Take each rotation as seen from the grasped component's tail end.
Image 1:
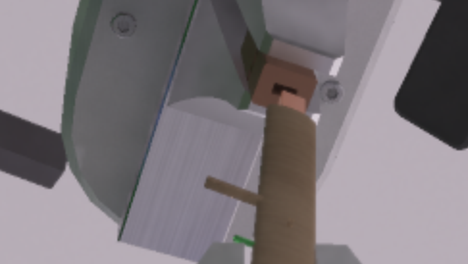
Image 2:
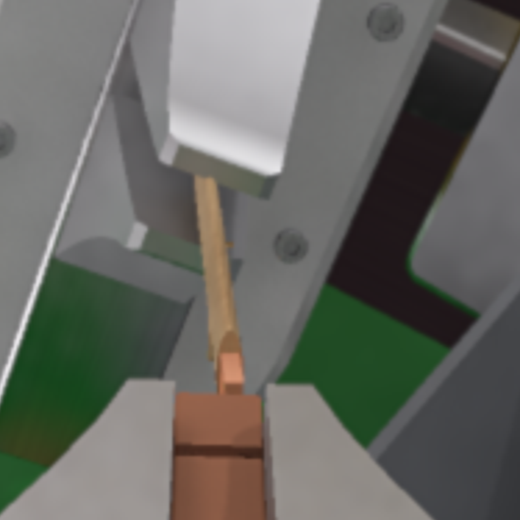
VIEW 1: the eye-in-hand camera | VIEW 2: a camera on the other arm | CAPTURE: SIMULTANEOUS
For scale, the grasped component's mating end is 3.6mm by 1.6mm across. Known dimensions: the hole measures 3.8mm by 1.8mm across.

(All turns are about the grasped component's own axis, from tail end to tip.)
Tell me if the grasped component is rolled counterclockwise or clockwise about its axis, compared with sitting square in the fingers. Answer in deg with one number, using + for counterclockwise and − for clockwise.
-20
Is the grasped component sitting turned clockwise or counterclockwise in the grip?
clockwise
